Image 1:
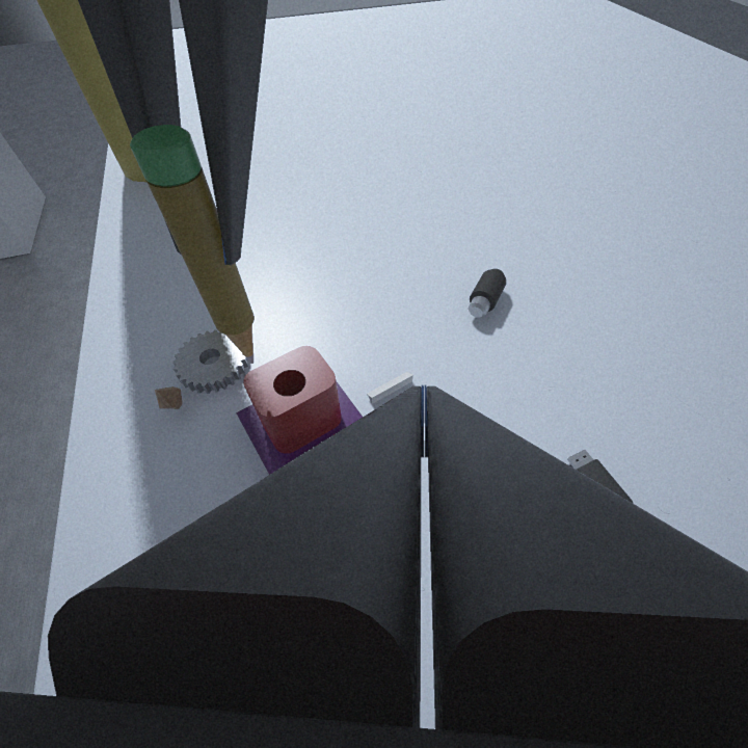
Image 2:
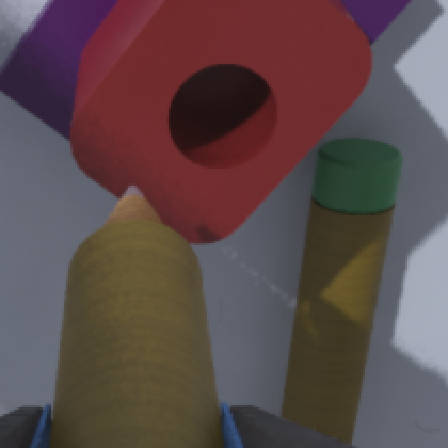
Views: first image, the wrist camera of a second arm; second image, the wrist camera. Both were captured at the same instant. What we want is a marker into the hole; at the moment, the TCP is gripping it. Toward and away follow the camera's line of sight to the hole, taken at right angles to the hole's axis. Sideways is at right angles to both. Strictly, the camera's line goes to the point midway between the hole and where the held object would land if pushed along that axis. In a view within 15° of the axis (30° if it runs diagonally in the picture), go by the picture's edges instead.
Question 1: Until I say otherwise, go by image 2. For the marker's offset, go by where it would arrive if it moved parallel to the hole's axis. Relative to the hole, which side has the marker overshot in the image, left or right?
Left

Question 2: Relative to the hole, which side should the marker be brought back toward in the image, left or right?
Right

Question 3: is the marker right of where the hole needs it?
no

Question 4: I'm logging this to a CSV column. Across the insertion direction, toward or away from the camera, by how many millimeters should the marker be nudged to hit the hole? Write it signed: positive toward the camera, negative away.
3.4

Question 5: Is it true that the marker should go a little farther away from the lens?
No
